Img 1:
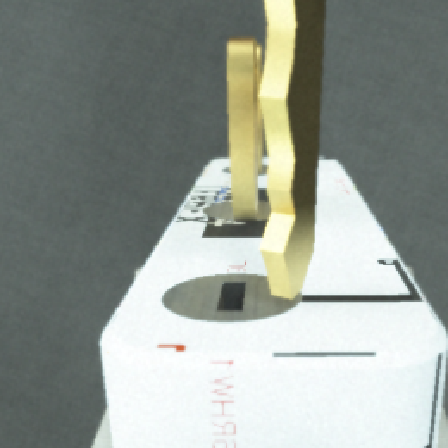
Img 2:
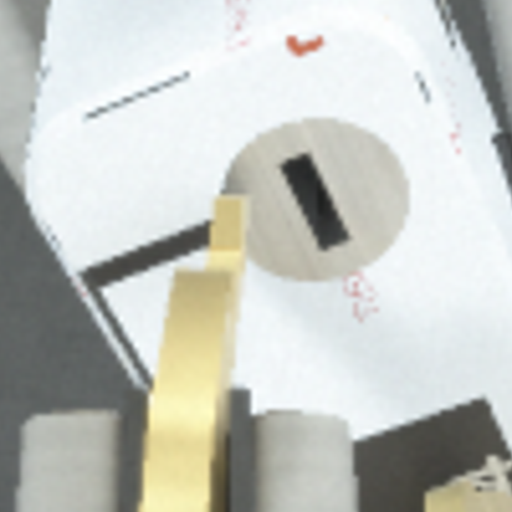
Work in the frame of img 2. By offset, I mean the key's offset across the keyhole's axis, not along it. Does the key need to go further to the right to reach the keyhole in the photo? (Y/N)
Y
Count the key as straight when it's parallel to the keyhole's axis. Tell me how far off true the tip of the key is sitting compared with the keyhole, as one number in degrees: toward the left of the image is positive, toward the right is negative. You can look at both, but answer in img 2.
-3.1°
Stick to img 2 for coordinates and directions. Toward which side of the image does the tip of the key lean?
Right
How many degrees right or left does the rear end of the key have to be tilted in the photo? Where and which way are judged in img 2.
3.1° right.
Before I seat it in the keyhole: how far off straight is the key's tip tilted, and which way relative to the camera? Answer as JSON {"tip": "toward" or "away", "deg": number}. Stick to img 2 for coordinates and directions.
{"tip": "away", "deg": 5.3}
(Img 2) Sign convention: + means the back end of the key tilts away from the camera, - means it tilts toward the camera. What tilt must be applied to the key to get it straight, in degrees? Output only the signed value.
+5.3
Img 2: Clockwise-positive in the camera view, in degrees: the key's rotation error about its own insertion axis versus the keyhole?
25.1°
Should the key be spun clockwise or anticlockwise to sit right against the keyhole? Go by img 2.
anticlockwise
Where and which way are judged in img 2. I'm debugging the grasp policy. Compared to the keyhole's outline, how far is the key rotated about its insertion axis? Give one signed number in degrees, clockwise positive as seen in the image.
25.1°
